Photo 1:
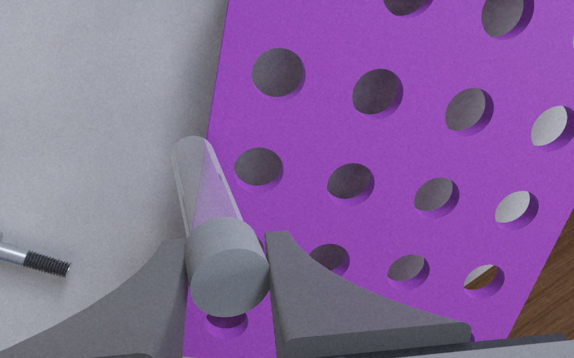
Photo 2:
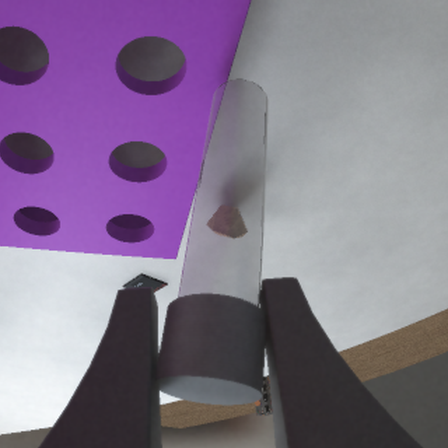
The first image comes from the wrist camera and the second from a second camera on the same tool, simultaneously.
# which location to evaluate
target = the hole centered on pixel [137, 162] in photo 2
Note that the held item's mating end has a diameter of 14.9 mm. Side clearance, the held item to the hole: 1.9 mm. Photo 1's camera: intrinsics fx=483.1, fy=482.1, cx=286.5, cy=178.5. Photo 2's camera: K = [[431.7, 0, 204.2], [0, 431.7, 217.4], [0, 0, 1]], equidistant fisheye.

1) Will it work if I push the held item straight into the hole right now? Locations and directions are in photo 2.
No. Tilt the held item's back end 10° right, pivoting on its tip. Move the held item 30.7 mm left and 27.0 mm away from the camera. Then guide it straight in.
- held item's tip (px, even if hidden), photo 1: (192, 154)
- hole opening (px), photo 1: (278, 75)
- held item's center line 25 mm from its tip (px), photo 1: (201, 184)
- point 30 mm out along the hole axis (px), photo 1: (288, 98)
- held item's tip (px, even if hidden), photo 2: (240, 99)
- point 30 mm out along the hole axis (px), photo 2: (133, 240)
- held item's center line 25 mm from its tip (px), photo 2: (233, 165)
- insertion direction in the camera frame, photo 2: [-0.06, -0.80, 0.60]
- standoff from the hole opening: 4.2 mm
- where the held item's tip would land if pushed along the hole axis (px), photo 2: (238, 90)
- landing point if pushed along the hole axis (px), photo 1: (193, 150)
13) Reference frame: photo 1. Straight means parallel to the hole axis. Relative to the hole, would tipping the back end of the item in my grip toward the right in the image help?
No
